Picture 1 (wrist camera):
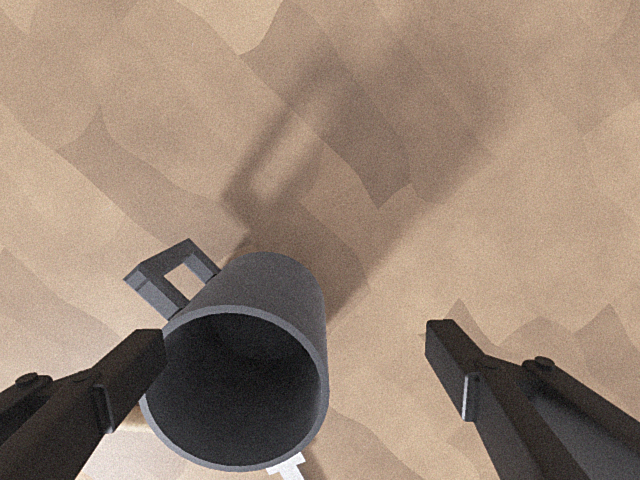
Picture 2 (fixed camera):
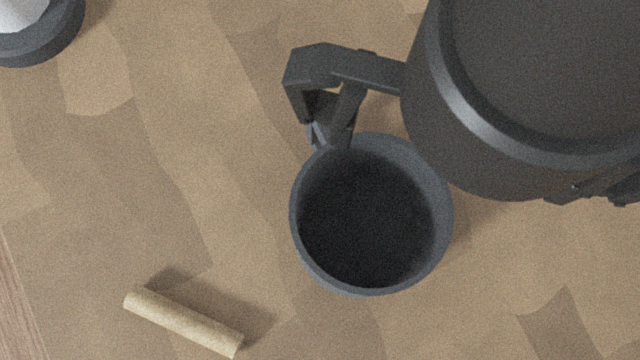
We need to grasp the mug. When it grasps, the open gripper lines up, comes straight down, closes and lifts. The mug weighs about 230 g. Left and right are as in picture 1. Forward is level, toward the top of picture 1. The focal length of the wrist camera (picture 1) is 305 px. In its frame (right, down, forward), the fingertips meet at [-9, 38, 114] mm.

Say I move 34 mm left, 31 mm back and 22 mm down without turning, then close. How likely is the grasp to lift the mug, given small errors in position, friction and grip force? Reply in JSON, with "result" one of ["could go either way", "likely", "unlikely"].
{"result": "could go either way"}

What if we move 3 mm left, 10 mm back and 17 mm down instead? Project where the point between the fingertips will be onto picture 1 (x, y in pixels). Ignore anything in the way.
[291, 341]

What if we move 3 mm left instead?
[287, 342]
